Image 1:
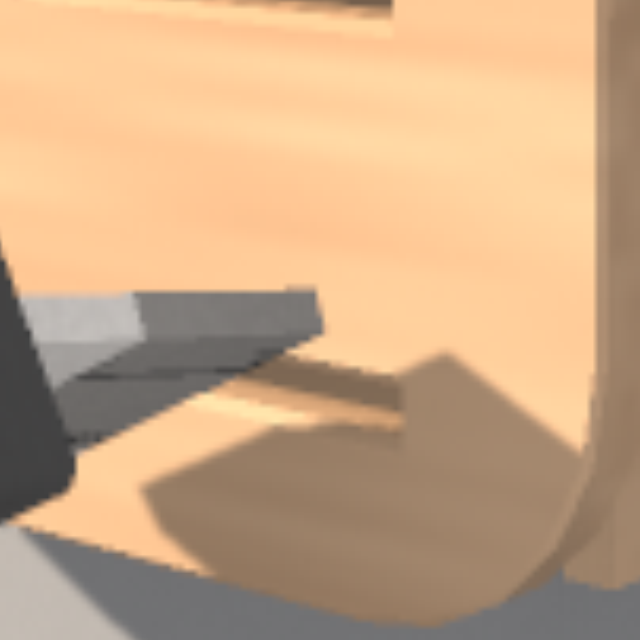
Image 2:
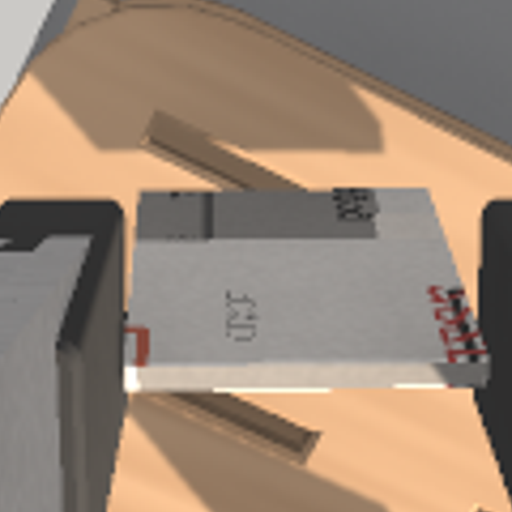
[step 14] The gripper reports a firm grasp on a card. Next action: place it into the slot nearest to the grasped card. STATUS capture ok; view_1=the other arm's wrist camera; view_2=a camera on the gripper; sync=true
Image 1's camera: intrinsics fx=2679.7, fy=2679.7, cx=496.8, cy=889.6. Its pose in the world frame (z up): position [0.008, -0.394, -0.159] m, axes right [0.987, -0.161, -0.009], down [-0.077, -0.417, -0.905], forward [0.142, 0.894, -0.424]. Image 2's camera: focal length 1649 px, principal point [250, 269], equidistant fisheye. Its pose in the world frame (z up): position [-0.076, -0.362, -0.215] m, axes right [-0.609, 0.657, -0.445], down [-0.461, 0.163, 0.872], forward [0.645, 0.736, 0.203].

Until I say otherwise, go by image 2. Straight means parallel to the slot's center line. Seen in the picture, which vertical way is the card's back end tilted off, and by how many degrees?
Down, 10°

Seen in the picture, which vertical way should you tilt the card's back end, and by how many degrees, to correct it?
Up, 10°

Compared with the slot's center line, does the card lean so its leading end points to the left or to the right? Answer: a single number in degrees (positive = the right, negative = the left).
0

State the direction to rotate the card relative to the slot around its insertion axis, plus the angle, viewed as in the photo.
clockwise, 26°

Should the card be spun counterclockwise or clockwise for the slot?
Clockwise
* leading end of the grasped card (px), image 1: [171, 387]
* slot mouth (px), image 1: [213, 375]
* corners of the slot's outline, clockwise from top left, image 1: [49, 318], [392, 388], [393, 437], [52, 363]
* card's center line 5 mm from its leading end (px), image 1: [92, 391]
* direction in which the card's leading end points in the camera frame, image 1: [0.69, -0.17, 0.70]
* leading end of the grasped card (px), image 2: [283, 200]
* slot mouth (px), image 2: [282, 193]
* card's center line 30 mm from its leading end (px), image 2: [305, 363]
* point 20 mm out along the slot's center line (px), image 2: [293, 246]
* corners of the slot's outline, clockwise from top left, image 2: [159, 118], [415, 242], [402, 267], [147, 143]
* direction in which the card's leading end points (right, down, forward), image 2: [-0.03, -0.40, 0.92]
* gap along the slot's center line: 3.0 mm
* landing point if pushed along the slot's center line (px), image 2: [282, 193]
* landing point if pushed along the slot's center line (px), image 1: [213, 375]
